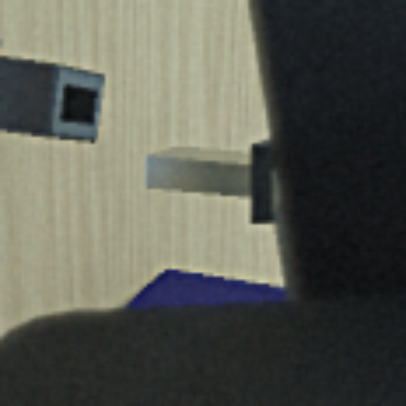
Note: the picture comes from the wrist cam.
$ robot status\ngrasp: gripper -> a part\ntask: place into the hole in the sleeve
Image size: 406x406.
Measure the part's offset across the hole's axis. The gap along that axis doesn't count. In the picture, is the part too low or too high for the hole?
It's too low in the picture.
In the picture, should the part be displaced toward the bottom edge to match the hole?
No
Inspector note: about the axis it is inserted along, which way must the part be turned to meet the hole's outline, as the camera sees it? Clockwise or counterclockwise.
clockwise
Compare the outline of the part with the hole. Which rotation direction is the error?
Counterclockwise
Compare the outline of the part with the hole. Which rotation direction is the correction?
Clockwise
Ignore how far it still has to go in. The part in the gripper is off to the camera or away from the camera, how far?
Away from the camera, 7.3 mm.
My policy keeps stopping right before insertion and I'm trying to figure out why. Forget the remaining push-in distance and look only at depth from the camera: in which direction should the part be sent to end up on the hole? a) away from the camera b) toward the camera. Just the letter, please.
b
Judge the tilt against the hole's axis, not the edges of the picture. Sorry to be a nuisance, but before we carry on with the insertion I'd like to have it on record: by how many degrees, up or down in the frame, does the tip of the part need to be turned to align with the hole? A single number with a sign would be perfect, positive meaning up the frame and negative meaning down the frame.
+3.1°
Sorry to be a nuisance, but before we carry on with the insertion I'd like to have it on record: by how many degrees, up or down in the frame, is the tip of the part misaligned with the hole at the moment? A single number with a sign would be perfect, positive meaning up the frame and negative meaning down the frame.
-3.1°
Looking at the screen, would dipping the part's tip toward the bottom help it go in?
No
